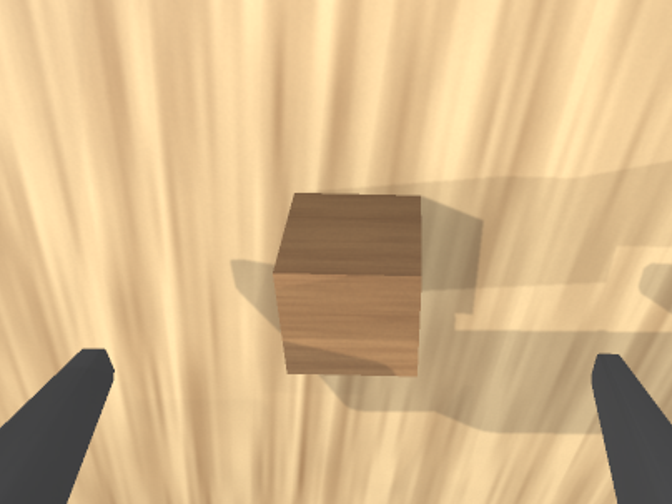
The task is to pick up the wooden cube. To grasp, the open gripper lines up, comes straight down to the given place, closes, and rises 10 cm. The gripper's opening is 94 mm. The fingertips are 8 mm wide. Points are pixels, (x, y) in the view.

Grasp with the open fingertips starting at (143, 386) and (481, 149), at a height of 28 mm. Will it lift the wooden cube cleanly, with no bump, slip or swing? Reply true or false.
false
